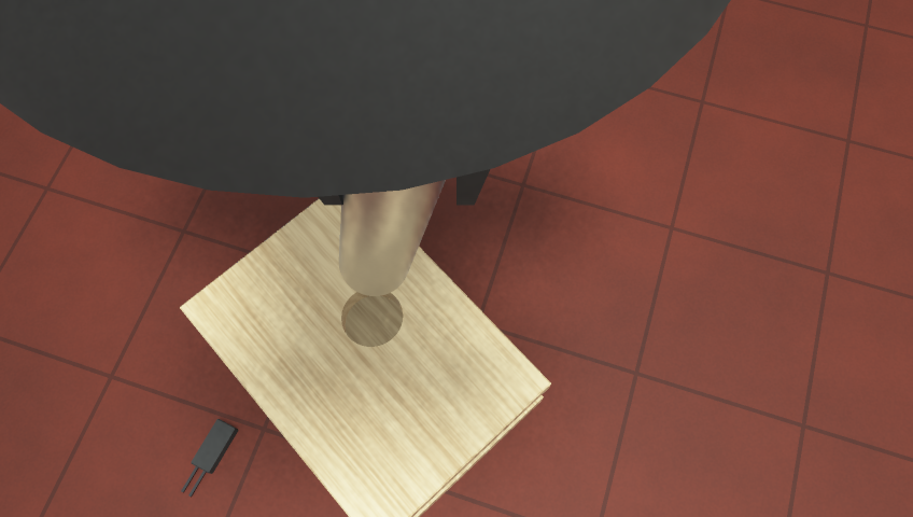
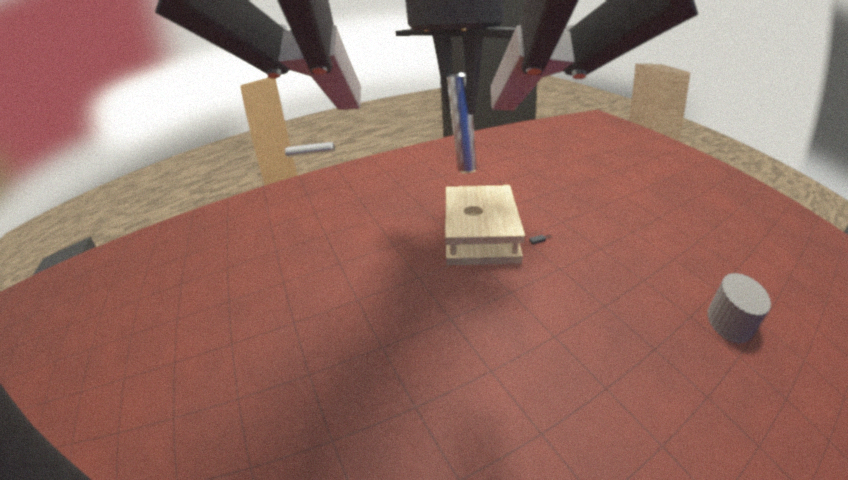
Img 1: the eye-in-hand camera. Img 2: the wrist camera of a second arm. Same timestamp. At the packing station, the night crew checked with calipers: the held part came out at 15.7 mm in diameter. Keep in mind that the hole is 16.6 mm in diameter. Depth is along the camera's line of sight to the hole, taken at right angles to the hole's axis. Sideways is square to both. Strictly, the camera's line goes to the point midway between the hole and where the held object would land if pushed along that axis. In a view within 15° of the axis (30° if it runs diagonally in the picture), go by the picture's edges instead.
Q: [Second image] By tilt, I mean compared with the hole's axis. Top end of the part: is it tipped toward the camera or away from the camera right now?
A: away
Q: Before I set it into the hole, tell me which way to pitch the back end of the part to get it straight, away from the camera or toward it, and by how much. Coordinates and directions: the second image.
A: Toward the camera by 10°
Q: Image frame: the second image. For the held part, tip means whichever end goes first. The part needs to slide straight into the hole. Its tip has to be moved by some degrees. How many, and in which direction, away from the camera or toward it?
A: 10 degrees, away from the camera.
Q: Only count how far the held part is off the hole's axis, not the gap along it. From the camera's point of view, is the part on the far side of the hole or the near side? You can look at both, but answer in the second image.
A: The far side
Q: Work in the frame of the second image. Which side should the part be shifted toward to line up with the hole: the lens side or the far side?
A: the lens side
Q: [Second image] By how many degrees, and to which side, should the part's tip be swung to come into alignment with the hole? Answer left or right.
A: 4 degrees, left
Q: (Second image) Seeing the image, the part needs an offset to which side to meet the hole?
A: The right
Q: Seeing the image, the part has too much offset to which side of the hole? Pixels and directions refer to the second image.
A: The left
